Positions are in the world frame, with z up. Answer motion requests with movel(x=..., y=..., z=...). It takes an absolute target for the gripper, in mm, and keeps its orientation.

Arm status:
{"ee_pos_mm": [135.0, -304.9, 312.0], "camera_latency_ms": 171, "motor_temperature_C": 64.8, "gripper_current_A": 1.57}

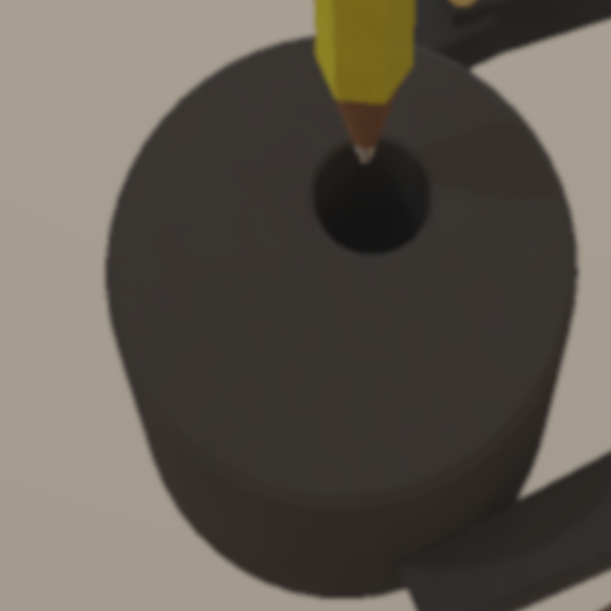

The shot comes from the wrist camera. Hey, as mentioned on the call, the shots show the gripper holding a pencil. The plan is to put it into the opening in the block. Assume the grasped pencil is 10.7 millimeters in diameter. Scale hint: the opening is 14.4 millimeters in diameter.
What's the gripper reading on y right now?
-304.9 mm
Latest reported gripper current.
1.57 A
